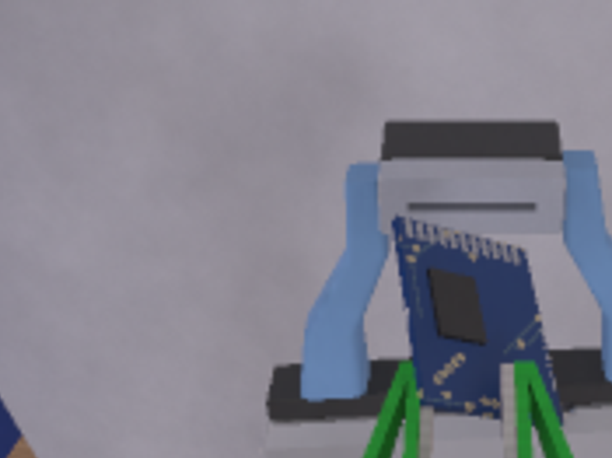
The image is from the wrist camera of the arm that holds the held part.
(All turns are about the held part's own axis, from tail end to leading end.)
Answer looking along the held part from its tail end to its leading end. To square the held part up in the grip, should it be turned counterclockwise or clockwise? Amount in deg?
Counterclockwise, 32°
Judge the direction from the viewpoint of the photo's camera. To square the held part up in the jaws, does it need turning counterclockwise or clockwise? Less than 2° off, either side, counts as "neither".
Counterclockwise
